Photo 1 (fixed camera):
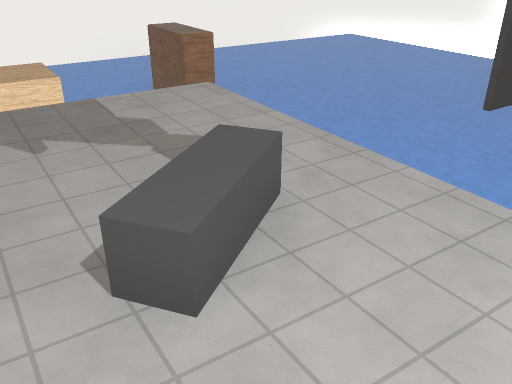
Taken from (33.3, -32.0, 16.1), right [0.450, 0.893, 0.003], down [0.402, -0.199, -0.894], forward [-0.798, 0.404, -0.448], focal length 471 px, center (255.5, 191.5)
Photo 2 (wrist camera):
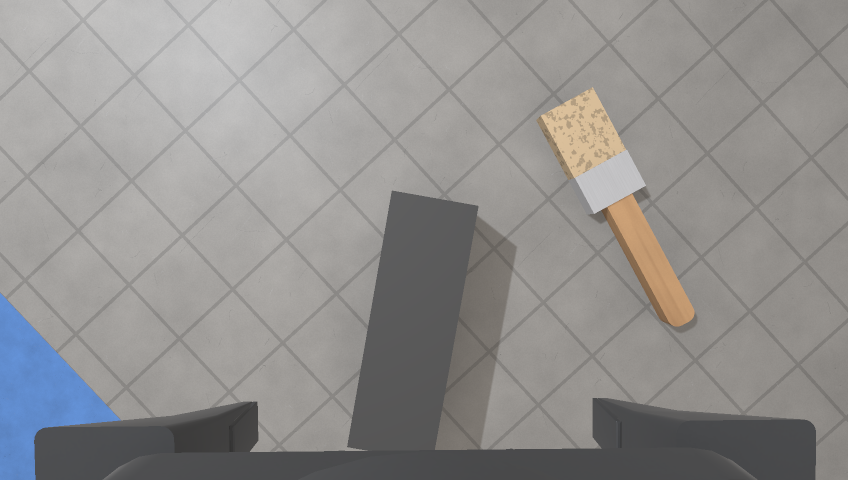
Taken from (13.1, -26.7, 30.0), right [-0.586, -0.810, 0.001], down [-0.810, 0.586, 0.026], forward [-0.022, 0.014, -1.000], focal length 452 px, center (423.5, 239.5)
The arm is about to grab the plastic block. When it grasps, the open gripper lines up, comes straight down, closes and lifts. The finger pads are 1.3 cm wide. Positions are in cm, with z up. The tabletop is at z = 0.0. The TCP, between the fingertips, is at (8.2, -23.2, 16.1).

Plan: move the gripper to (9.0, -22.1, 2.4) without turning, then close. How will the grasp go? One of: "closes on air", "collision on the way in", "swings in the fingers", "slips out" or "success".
success

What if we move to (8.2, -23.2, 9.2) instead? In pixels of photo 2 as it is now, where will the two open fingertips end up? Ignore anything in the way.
(312, 357) and (536, 355)

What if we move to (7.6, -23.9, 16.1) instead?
(286, 424) and (620, 421)

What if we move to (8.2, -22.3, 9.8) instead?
(292, 373) and (522, 371)
